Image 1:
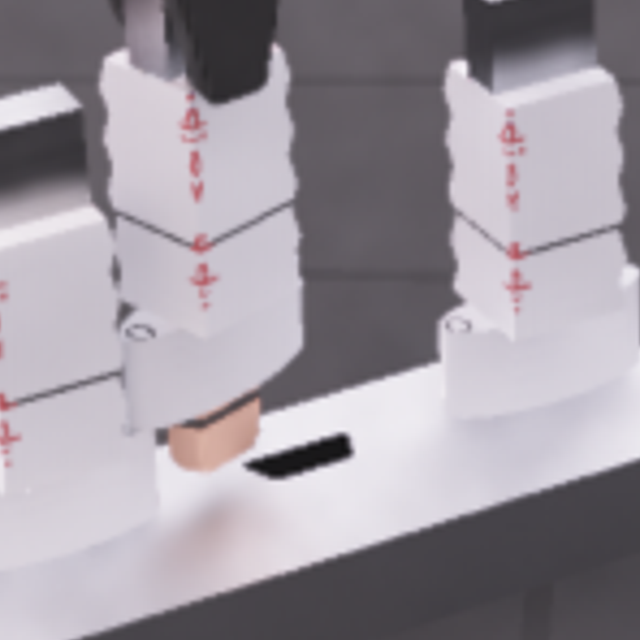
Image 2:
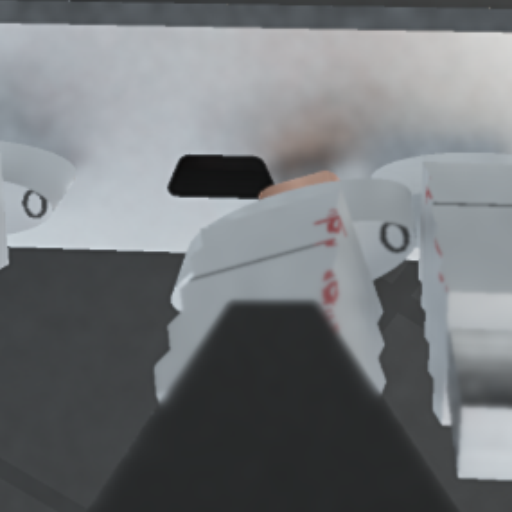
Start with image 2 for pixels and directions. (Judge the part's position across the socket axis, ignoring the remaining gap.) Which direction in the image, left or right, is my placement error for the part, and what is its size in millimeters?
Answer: Right, 9 mm

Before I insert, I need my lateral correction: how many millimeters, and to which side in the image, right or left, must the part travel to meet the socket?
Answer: 9 mm, left

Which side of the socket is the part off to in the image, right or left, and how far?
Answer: Right, 9 mm

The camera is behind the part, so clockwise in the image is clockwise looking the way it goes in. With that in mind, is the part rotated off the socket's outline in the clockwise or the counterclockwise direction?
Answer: It's rotated off in the counterclockwise direction.

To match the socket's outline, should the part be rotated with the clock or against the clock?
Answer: with

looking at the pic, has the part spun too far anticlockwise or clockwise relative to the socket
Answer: anticlockwise
